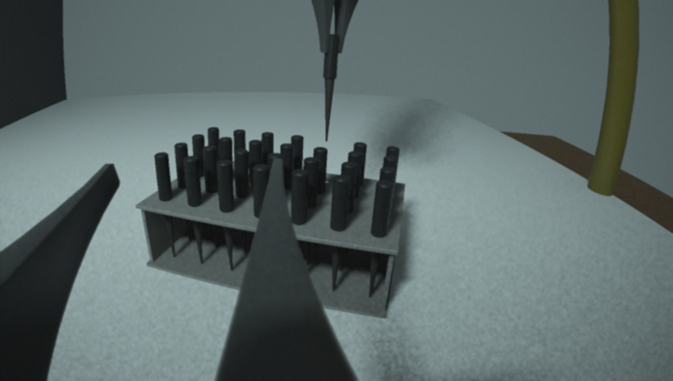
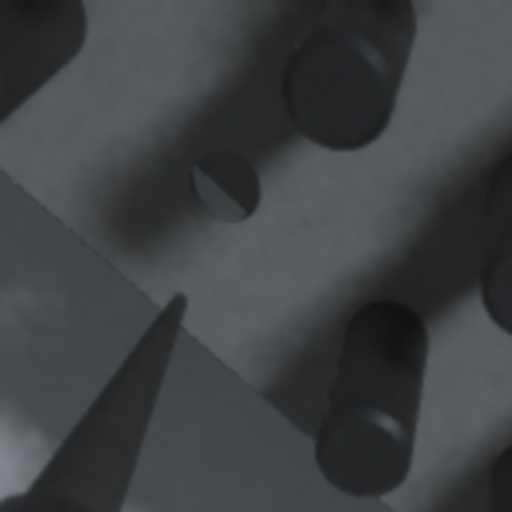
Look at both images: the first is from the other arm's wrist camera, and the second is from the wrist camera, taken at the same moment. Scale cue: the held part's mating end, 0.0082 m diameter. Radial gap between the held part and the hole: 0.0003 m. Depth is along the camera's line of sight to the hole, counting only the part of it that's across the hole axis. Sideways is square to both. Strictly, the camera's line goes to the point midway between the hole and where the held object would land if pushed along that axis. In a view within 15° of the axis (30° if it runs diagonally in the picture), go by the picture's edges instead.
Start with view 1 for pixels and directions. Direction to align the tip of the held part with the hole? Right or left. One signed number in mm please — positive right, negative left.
1.6
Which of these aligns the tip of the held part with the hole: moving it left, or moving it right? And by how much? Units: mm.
1.6 mm right
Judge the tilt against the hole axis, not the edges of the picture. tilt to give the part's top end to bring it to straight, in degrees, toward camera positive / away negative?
+2°
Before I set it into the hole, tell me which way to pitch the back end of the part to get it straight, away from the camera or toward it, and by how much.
Toward the camera by 2°
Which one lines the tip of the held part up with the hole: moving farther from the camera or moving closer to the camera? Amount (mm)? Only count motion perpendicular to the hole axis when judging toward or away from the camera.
1.5 mm closer
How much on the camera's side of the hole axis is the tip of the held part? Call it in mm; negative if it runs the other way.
-1.5
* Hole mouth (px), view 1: (326, 180)
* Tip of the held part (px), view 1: (326, 141)
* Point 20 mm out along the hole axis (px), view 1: (327, 158)
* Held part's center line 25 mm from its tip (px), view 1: (327, 112)
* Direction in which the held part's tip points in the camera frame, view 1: [-0.06, 0.93, 0.37]
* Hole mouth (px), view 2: (225, 187)
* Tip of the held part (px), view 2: (180, 300)
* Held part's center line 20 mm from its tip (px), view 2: (140, 378)
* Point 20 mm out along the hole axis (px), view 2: (196, 237)
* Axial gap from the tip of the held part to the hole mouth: 34.5 mm
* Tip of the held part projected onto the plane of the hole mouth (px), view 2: (231, 204)
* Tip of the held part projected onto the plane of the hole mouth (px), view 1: (324, 179)
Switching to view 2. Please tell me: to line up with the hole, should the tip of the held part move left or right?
Left
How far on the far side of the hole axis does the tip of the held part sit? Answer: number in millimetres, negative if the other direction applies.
1.5
